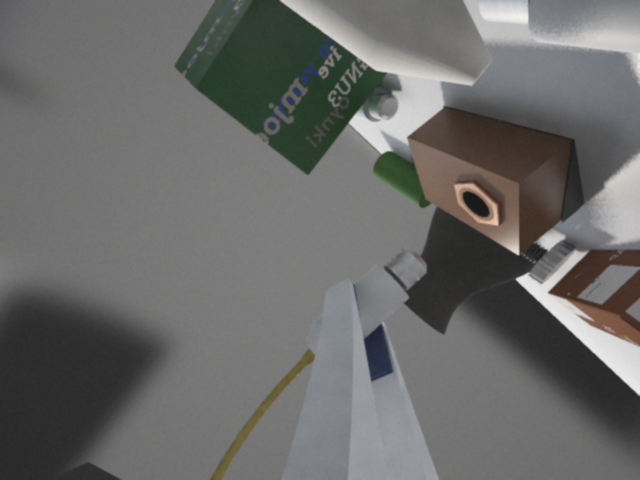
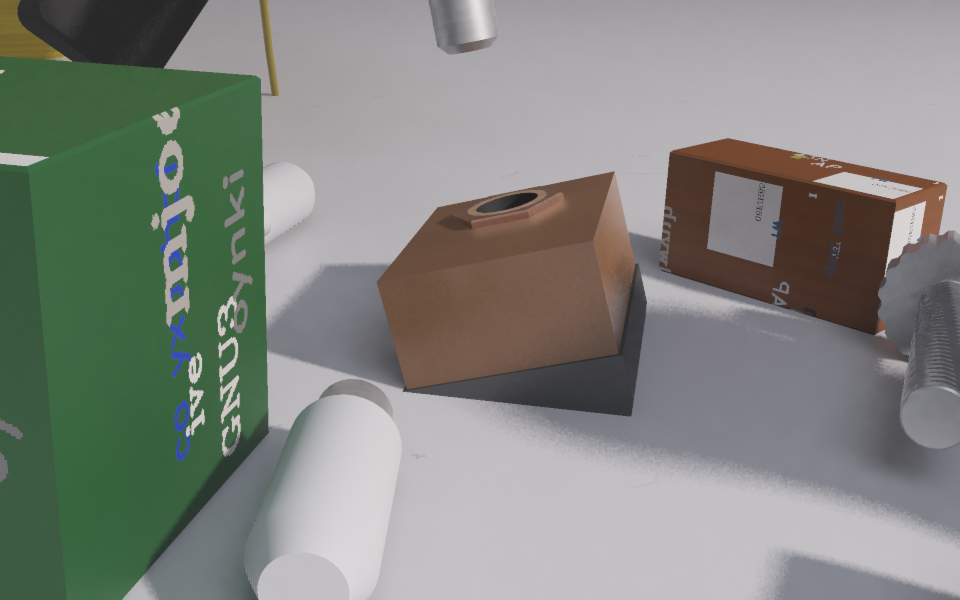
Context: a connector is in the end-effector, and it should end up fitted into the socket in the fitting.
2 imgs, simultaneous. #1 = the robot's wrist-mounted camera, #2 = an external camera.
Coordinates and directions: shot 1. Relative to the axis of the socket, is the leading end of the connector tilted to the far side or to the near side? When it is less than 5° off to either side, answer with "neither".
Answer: neither

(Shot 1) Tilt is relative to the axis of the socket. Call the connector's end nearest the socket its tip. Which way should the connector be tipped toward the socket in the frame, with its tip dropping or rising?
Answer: dropping

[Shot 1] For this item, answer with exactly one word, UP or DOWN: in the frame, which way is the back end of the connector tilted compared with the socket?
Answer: DOWN

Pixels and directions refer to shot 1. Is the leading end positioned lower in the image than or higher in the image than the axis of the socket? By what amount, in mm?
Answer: Lower, 1.8 mm

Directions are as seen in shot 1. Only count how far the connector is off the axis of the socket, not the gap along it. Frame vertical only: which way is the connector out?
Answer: Toward the bottom

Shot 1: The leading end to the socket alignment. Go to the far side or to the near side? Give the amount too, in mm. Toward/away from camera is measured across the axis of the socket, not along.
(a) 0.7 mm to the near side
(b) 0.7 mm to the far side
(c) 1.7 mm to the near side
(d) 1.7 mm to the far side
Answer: d

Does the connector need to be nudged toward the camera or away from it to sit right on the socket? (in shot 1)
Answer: Away from it
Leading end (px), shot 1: (417, 257)
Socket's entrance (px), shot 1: (475, 204)
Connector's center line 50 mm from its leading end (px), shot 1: (326, 341)
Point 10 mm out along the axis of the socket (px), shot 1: (457, 219)
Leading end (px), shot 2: (470, 50)
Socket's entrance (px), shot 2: (506, 202)
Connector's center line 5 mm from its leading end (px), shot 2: (465, 26)
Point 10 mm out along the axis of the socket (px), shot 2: (496, 158)
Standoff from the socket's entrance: 33.3 mm
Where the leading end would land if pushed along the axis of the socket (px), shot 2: (506, 200)
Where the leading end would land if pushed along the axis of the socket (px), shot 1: (480, 206)
